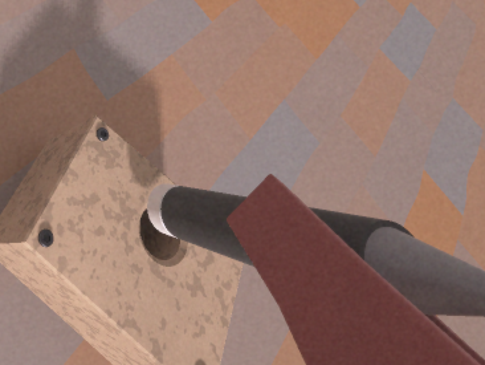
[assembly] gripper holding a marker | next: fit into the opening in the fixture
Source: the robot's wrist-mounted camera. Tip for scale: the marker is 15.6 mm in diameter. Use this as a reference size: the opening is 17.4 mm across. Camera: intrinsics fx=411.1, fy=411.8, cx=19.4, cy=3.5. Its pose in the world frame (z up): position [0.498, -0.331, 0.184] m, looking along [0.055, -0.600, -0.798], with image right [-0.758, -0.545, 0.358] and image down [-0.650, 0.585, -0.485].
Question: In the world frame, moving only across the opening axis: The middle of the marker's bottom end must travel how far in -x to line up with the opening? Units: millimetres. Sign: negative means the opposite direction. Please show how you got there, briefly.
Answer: Move down in the image ≈ 7.0 mm, along [-0.66, 0.75, 0.00]
Move away from the camera ≈ 4.0 mm, along [-0.75, -0.66, 0.00]
x: 7.0 × -0.66 + 4.0 × -0.75 = -7.6 mm
So: 7.6
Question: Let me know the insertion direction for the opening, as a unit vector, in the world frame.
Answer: [0.00, 0.00, -1.00]
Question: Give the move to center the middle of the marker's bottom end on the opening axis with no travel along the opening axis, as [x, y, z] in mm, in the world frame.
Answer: [-7.7, 2.6, 0.0]
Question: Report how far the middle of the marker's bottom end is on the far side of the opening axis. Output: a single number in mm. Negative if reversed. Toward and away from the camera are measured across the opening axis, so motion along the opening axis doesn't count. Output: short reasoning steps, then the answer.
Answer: Leading end at [166, 208], opening at [163, 231]
Gap along the axis ≈ 9.6 mm
Pushed straight in, it lands at [149, 210]
Its miss has a component of 9.1 px towards the camera
Scale that way ≈ 2.27 px/mm
Offset = 9.1 / 2.27 = 4.0 mm
So: -4.0
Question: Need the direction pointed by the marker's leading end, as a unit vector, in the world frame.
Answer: [0.02, -0.25, -0.97]
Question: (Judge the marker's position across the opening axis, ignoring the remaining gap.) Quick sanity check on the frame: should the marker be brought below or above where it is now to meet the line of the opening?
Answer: Below
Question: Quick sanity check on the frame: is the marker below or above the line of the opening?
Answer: Above
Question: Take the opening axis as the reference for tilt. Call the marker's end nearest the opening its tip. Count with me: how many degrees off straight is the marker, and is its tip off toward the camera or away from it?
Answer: 9 degrees, away from the camera.
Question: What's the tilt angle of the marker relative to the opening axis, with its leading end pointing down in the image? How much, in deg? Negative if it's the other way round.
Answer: -12
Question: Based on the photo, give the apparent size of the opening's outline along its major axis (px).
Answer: 57 px
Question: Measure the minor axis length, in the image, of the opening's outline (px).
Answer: 39 px
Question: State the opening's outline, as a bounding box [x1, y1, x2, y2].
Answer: [142, 204, 183, 260]
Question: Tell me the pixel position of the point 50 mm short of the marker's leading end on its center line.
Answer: [286, 240]
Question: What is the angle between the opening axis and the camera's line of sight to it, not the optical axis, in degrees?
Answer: 38 degrees
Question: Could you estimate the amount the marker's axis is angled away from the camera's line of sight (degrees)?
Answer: 32 degrees
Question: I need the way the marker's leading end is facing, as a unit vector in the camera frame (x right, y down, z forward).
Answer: [-0.23, 0.31, 0.92]
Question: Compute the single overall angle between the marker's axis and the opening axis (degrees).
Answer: 14 degrees
